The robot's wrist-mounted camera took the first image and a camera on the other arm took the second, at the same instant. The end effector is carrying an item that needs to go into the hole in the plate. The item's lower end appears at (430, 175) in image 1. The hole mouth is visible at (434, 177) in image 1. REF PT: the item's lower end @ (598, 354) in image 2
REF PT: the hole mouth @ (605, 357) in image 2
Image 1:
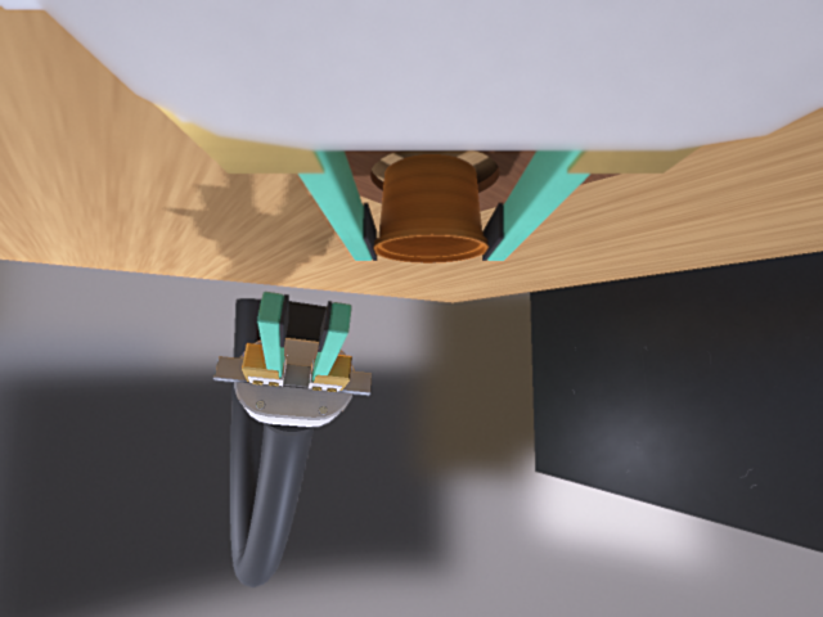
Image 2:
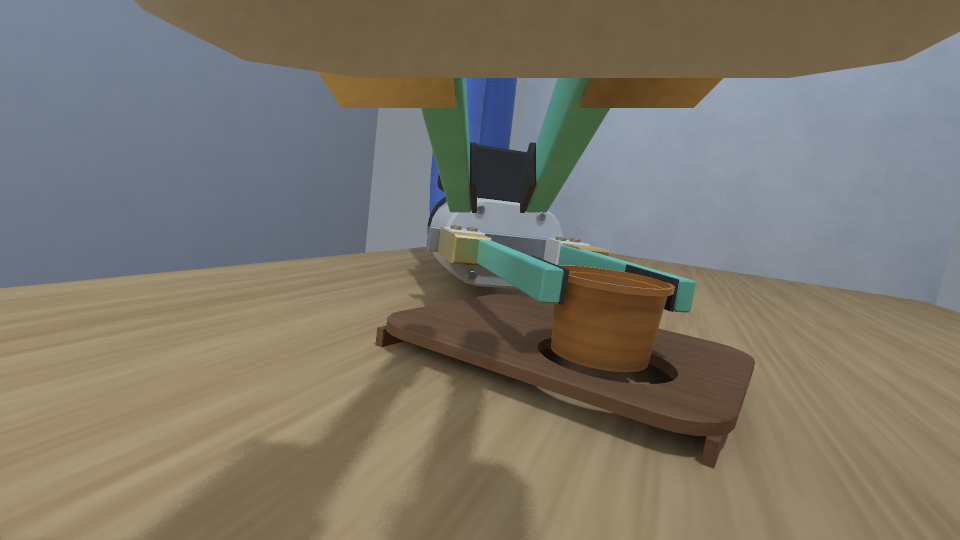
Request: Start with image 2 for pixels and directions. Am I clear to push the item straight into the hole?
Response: Yes. It's lined up and straight, so push it straight in.
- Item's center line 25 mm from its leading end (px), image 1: (430, 247)
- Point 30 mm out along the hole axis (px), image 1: (435, 262)
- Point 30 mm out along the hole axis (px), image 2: (620, 267)
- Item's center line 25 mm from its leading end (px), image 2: (610, 280)
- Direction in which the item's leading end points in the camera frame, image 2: [-0.13, 0.98, 0.14]
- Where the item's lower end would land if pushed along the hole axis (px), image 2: (598, 355)
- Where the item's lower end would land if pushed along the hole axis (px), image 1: (430, 175)
